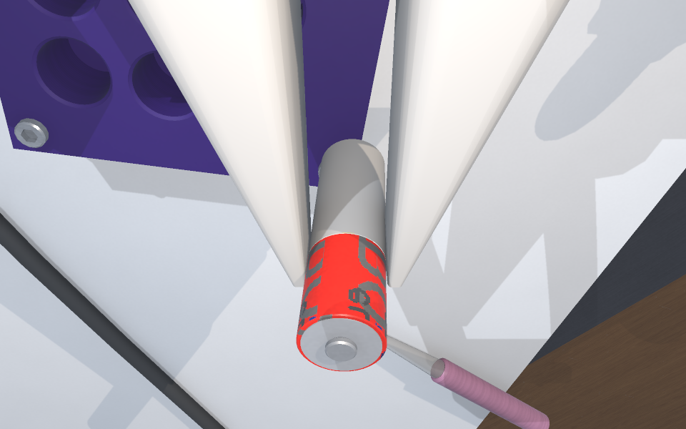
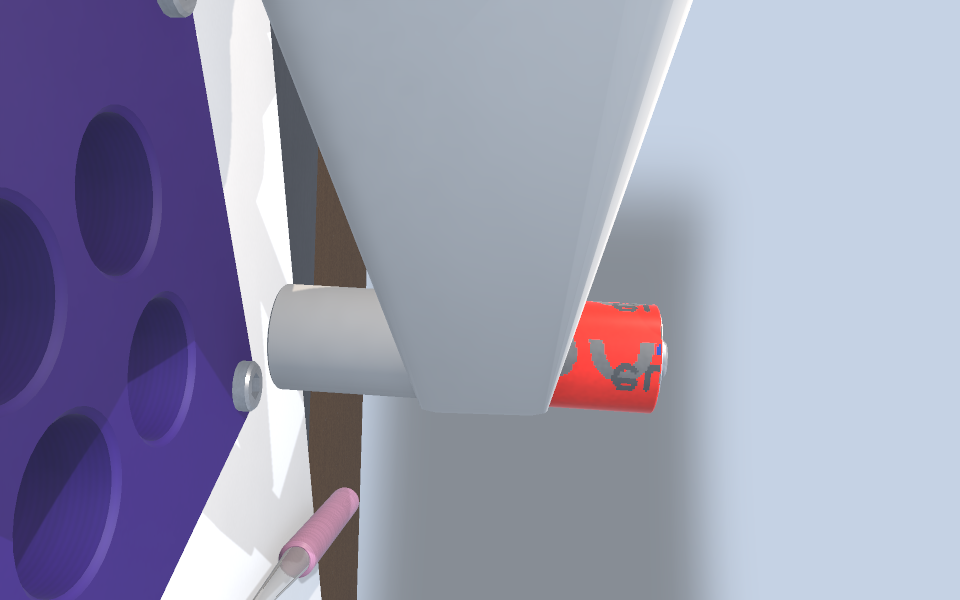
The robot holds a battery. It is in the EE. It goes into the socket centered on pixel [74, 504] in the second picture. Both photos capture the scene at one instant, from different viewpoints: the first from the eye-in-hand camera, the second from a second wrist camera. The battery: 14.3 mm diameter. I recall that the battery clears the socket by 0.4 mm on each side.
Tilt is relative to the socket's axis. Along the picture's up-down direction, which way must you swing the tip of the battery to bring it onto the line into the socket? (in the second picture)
Downward
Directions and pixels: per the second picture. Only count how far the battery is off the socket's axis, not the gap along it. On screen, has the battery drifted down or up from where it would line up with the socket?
Up
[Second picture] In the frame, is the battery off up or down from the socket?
up
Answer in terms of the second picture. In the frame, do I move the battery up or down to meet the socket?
down
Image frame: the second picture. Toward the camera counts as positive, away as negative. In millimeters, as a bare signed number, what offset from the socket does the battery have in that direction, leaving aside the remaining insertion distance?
-39.3
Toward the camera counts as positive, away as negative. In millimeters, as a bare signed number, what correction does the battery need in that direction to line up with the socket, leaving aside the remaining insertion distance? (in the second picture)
39.3
